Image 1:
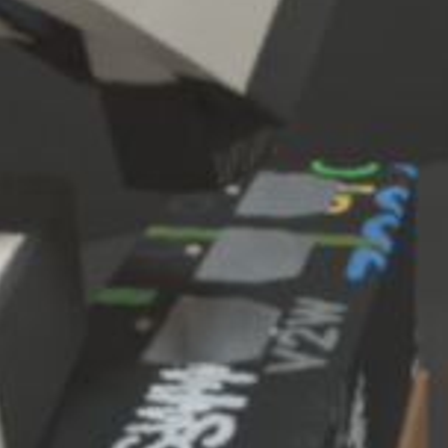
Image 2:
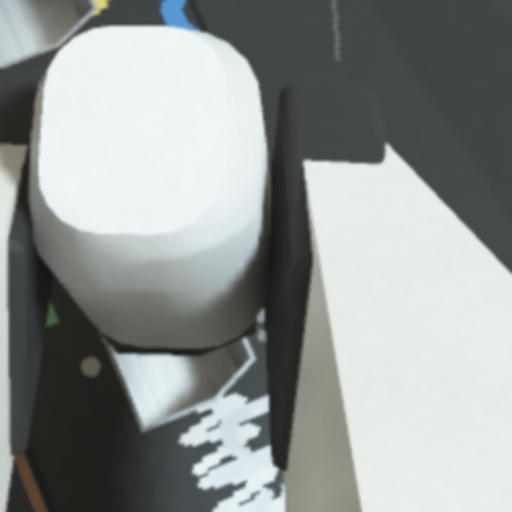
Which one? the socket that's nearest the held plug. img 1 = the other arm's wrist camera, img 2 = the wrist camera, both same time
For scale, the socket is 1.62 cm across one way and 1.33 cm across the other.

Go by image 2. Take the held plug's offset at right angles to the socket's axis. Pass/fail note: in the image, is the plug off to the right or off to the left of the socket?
Off to the right
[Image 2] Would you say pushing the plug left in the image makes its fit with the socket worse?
No
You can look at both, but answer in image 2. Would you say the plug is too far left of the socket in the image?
No
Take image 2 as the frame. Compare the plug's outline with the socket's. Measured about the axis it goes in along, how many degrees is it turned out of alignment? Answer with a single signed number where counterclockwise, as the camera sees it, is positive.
-26 degrees
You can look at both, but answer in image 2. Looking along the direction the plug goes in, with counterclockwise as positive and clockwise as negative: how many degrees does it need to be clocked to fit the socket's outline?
26°
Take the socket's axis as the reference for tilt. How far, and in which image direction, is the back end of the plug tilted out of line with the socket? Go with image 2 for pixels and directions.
7° to the left
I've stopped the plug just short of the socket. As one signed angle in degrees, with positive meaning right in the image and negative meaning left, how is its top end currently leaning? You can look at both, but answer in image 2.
-7°
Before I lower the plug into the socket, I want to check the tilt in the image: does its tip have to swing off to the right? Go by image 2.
No
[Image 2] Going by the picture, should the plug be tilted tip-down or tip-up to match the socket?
tip-down
